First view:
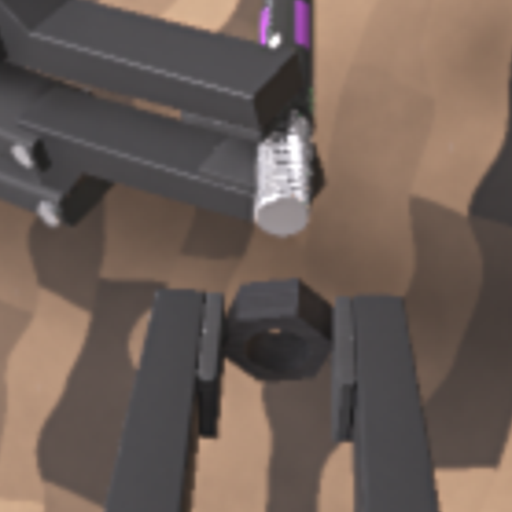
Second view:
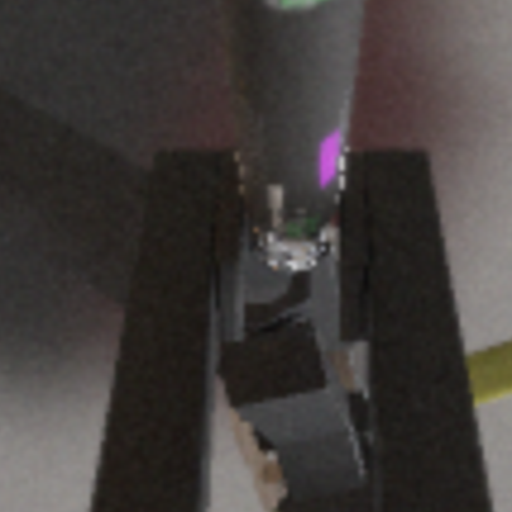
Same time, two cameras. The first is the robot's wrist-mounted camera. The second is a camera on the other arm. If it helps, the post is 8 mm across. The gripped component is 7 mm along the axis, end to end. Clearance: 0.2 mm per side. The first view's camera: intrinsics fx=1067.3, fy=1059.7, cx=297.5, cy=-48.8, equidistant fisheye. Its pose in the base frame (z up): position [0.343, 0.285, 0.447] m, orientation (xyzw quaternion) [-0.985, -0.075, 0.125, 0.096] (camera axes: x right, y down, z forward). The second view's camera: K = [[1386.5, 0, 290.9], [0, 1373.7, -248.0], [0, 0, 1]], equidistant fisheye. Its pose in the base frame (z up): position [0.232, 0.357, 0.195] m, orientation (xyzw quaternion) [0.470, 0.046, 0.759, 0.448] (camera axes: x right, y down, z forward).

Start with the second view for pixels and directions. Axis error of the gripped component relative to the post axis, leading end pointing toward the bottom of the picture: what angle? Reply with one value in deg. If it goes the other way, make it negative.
-1
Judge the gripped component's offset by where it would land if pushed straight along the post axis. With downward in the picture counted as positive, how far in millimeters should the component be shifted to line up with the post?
-1 mm
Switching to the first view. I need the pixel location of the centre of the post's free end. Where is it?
[282, 216]
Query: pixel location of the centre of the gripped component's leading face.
[279, 311]
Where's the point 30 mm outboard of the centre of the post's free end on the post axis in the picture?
[277, 387]
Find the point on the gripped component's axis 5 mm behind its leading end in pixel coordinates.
[277, 340]
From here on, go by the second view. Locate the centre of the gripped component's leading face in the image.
[257, 271]
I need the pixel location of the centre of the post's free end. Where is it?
[291, 238]
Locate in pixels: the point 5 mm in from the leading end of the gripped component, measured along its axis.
[258, 280]
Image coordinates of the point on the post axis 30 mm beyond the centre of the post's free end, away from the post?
[291, 289]
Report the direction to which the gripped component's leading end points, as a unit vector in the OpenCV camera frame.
[0.00, -0.57, -0.82]
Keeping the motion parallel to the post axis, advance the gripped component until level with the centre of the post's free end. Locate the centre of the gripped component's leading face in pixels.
[254, 245]
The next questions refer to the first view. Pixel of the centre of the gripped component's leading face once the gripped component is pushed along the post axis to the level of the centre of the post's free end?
[281, 237]
